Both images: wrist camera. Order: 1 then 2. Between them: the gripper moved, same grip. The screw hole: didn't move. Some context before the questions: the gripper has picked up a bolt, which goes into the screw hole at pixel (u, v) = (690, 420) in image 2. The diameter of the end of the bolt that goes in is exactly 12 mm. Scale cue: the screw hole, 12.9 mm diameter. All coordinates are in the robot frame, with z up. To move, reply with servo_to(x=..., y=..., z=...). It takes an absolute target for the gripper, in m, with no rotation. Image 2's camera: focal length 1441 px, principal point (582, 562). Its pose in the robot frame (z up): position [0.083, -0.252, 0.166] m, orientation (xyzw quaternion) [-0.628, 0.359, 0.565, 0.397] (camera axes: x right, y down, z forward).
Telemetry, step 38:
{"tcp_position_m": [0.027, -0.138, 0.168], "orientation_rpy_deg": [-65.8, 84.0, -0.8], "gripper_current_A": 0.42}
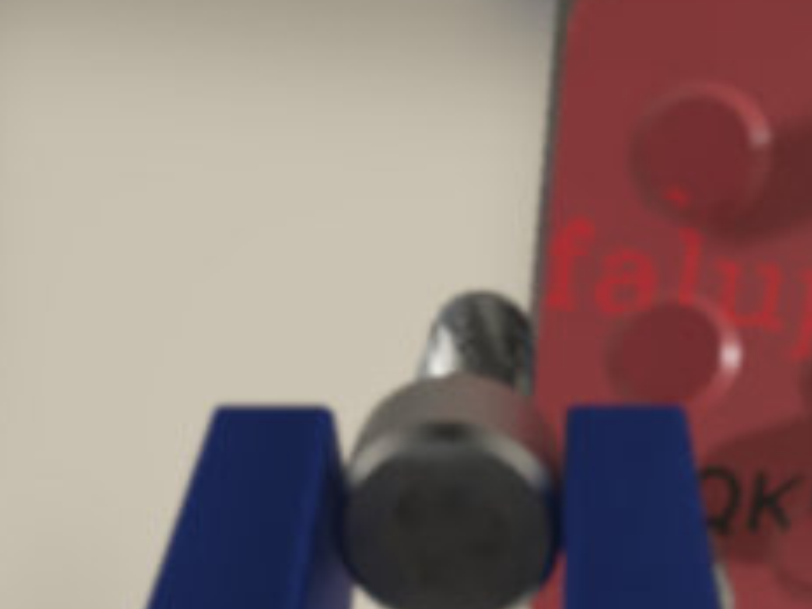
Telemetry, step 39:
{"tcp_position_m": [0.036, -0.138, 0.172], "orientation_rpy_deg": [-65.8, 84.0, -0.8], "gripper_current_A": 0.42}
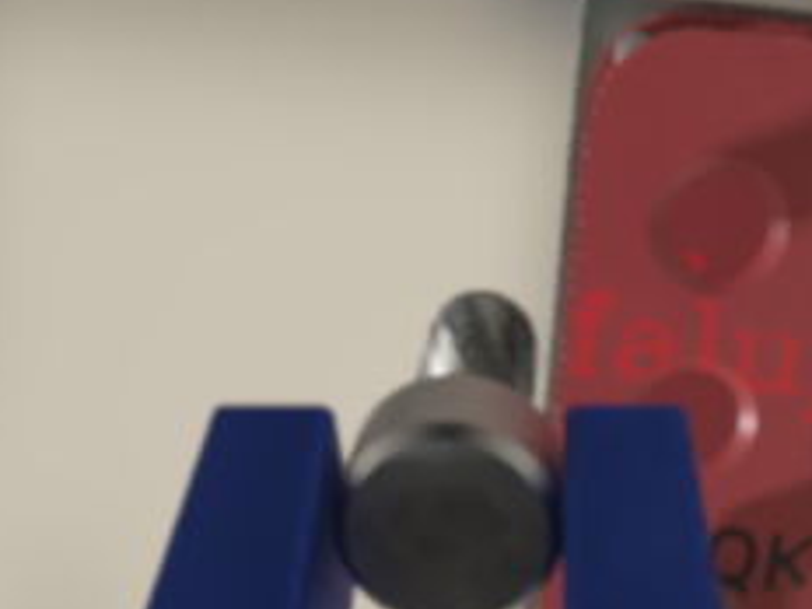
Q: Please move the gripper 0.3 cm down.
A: servo_to(x=0.036, y=-0.138, z=0.169)

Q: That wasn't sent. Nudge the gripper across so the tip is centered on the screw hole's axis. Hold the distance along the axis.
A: servo_to(x=0.022, y=-0.138, z=0.146)

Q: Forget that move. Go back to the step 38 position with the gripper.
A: servo_to(x=0.027, y=-0.138, z=0.168)
